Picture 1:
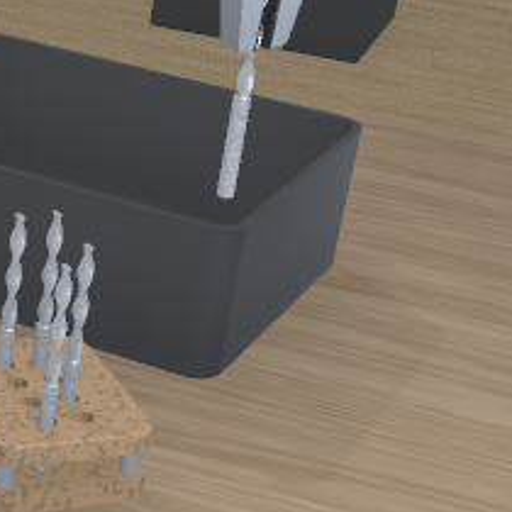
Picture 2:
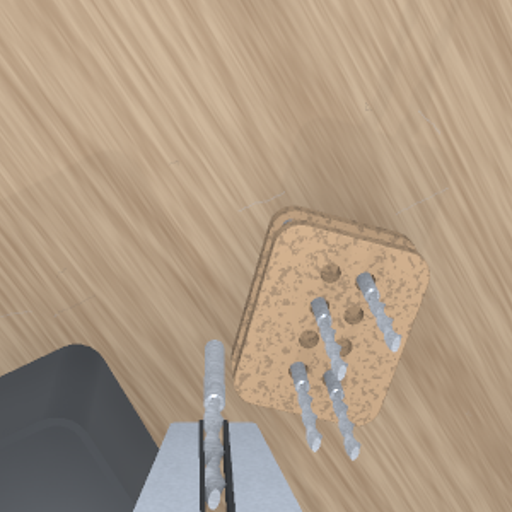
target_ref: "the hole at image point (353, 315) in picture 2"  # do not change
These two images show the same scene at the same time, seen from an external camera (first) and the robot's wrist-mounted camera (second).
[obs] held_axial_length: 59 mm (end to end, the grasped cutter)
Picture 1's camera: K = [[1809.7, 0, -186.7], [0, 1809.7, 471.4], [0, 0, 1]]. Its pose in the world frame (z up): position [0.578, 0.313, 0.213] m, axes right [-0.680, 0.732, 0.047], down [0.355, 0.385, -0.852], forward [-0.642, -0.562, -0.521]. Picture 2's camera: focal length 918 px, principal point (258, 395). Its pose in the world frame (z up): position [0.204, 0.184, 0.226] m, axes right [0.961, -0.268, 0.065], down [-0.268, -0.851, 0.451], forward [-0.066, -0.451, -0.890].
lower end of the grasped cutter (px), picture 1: (225, 196)
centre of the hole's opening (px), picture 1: (31, 401)
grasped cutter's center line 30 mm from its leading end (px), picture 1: (245, 81)
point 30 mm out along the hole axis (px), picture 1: (44, 300)
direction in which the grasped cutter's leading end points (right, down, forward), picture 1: [-0.05, 0.87, 0.49]
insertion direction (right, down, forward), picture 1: [-0.05, 0.85, 0.52]
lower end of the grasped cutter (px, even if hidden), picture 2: (214, 347)
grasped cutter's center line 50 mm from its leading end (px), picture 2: (214, 469)
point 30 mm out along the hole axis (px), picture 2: (371, 357)
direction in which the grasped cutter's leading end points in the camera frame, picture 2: [-0.04, -0.48, 0.88]
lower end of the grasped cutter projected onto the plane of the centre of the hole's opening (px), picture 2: (210, 264)
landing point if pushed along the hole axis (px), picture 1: (189, 394)

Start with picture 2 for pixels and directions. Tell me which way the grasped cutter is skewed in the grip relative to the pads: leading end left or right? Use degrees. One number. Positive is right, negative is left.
1

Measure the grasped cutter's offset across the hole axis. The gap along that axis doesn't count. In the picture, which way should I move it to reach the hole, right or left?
right

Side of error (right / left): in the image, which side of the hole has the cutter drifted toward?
Left

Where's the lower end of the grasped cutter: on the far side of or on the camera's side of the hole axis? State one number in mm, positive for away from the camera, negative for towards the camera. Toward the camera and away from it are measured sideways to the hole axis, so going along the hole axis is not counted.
-26.2

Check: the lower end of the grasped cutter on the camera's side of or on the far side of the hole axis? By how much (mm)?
camera's side, 26.2 mm

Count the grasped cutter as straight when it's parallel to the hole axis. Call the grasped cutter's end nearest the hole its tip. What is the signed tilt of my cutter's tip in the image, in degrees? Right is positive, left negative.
2°

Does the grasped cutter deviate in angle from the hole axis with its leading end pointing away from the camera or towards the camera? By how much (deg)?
towards, 1°
